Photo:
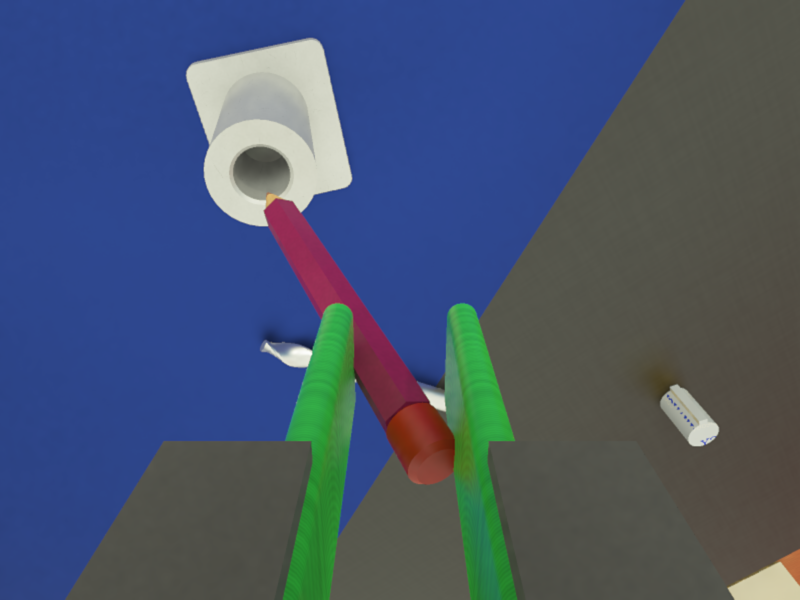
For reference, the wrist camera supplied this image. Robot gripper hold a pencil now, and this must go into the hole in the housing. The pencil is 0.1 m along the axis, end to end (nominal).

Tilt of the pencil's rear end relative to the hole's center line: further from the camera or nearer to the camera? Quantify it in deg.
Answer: 1° further
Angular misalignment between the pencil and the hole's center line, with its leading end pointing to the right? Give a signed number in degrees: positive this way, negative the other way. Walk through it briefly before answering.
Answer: Leading end at [268, 193]
50 mm back along its center line: [328, 289]
If it were straight, that would be at [263, 285]
The difference has a component of 64.7 px to the right
At about 4.95 px/mm, that's 64.7 / 4.95 = 13.1 mm
Its rear end leans asin(13.1 / 50) = 15° that way, so its leading end points to the left
Answer: -15
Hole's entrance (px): [261, 175]
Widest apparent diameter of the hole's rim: 58 px
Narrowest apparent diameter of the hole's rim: 53 px
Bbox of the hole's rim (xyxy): [232, 147, 290, 201]
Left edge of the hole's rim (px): [232, 172]
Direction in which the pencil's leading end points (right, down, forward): [-0.41, -0.53, 0.74]
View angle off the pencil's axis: 27°
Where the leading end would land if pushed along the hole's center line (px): [268, 175]
